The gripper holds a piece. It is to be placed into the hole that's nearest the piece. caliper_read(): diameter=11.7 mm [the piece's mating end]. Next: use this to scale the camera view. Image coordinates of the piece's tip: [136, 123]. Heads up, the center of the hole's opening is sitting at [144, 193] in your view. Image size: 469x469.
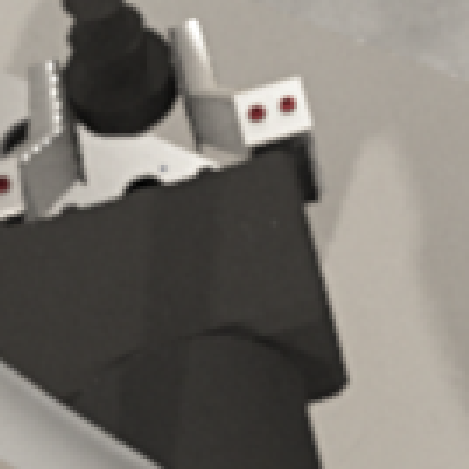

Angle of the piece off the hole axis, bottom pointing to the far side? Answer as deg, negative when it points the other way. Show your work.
If it were straight, the piece would be seen about 39° from end-on
It's seen about 40° from end-on
Its tail end leans 40 - 39 = 1° to the far side, so its bottom points to the near side
Answer: -1
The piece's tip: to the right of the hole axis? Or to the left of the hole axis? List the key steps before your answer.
Bottom at [136, 123], hole at [144, 193]
Gap along the axis ≈ 29.7 mm
Pushed straight in, it lands at [152, 188]
Its miss has a component of 9.1 px right
Scale that way ≈ 3.59 px/mm
Offset = 9.1 / 3.59 = 2.5 mm
Answer: right
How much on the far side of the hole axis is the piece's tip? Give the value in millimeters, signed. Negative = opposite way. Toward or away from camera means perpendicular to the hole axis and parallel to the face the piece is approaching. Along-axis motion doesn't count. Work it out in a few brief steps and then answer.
Bottom at [136, 123], hole at [144, 193]
Gap along the axis ≈ 29.7 mm
Pushed straight in, it lands at [152, 188]
Its miss has a component of 2.2 px to the far side
Scale that way ≈ 2.85 px/mm
Offset = 2.2 / 2.85 = 0.8 mm
Answer: +0.8
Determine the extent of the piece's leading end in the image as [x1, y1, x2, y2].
[118, 109, 154, 138]
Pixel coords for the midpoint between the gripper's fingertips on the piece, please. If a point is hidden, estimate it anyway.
[120, 68]
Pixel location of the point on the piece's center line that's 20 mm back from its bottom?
[121, 77]
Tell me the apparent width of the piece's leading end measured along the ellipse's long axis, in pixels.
37
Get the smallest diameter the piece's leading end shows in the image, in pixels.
28
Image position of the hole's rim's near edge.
[149, 211]
